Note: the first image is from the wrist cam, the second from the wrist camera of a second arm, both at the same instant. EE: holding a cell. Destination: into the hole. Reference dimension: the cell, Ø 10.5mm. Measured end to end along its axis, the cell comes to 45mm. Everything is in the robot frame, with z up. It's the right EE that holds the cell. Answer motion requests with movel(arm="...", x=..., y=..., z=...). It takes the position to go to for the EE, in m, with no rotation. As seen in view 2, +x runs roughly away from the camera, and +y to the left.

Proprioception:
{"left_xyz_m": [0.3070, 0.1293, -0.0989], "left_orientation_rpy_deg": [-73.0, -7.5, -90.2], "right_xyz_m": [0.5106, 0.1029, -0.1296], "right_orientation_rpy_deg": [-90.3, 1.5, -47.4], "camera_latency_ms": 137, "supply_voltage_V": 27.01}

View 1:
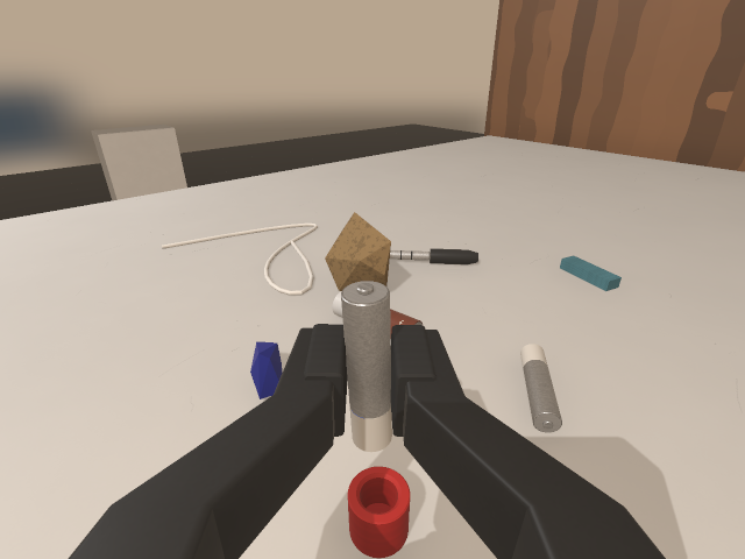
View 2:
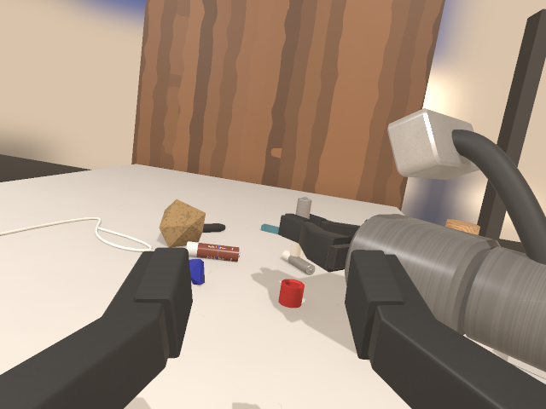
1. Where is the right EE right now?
[0.5106, 0.1029, -0.1296]
